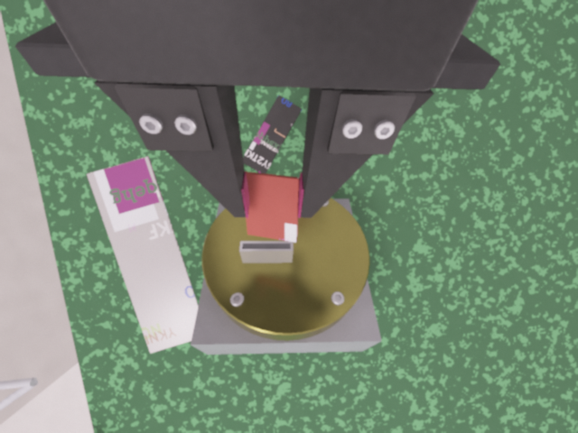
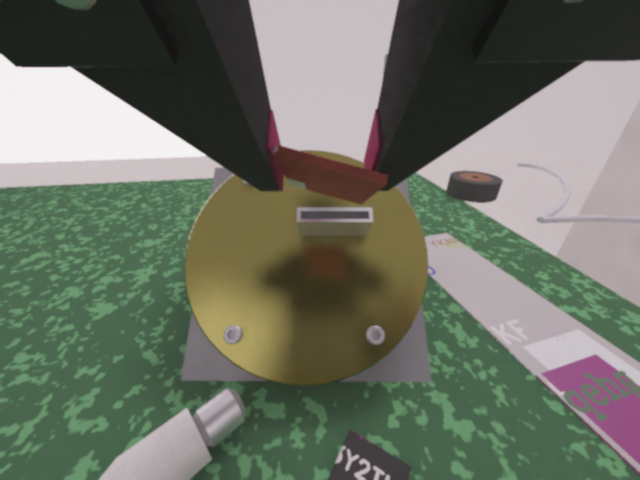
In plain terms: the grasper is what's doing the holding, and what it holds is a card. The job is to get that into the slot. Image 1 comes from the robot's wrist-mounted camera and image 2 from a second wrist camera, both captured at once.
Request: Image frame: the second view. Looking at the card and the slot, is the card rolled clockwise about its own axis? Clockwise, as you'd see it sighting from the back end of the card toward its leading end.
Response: yes
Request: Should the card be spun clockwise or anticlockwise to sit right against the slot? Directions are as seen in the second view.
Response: anticlockwise
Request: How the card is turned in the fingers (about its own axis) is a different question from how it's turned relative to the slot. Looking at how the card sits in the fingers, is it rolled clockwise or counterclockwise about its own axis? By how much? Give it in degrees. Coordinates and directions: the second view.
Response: 15 degrees clockwise
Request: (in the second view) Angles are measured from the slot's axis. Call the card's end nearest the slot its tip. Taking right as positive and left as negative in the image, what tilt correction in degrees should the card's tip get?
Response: 2°
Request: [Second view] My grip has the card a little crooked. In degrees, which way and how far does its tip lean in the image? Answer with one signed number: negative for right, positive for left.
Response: 2°
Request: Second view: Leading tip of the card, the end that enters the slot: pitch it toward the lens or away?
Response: Toward the lens
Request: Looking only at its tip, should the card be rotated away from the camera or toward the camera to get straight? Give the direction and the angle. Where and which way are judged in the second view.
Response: Toward the camera, 20°
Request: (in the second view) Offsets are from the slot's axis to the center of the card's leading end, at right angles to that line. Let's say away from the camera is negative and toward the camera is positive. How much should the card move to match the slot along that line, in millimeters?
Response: +2.2 mm
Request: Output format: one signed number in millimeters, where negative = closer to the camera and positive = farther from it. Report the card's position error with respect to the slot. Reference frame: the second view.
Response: 2.2
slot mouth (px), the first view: (266, 246)
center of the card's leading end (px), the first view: (272, 237)
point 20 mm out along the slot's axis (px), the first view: (264, 224)
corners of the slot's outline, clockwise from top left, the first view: (242, 243), (290, 243), (290, 248), (242, 248)
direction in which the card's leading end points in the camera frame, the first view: [-0.01, 0.84, 0.55]
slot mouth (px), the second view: (334, 214)
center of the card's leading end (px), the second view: (326, 191)
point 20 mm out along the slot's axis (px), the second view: (337, 186)
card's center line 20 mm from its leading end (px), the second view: (328, 177)
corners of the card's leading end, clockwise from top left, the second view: (291, 179), (363, 198), (361, 204), (290, 185)
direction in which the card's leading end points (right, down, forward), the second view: [0.00, -0.01, 1.00]
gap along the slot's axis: 0.0125 m
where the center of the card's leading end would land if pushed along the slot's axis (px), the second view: (326, 208)
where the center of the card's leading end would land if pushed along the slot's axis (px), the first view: (272, 250)
